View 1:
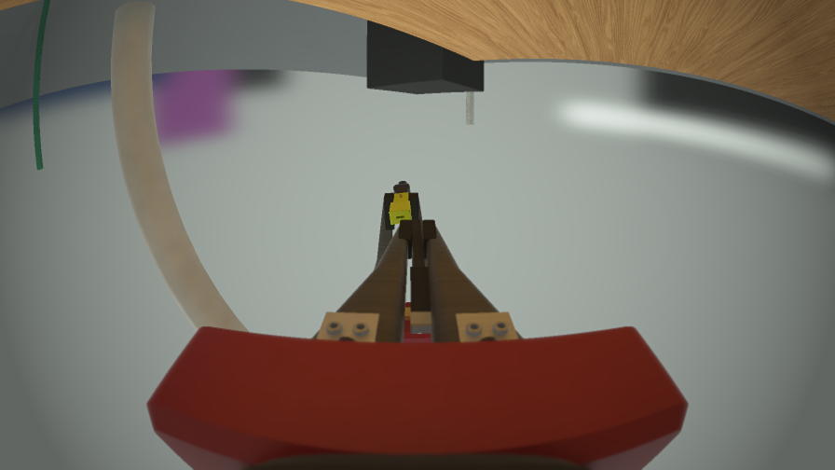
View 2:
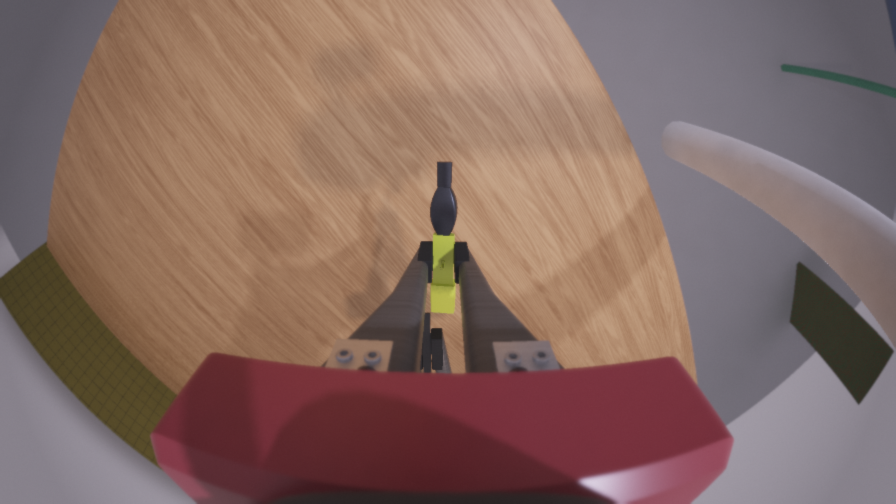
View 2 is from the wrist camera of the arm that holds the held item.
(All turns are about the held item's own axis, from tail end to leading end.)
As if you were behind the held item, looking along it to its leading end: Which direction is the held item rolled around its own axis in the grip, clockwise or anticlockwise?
clockwise
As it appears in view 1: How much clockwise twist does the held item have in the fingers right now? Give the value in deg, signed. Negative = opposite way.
-6
